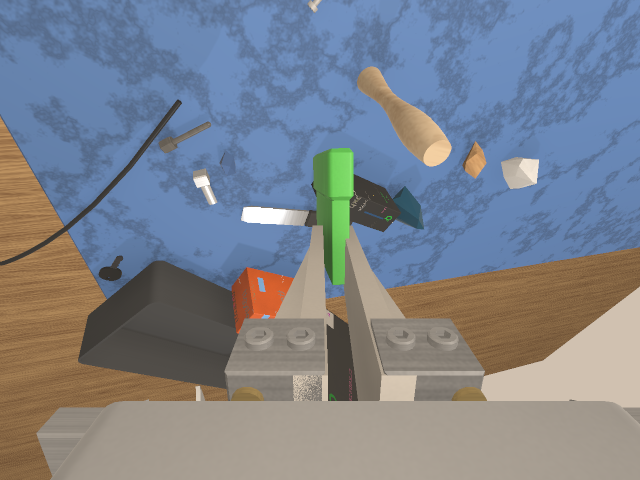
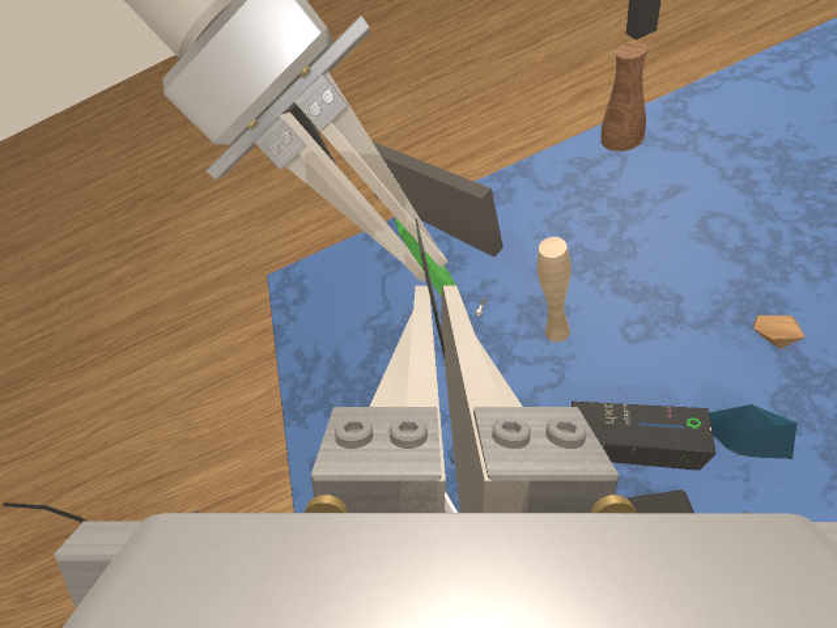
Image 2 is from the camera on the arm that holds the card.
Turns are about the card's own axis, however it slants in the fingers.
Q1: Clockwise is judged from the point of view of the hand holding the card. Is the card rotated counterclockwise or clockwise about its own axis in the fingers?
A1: Counterclockwise
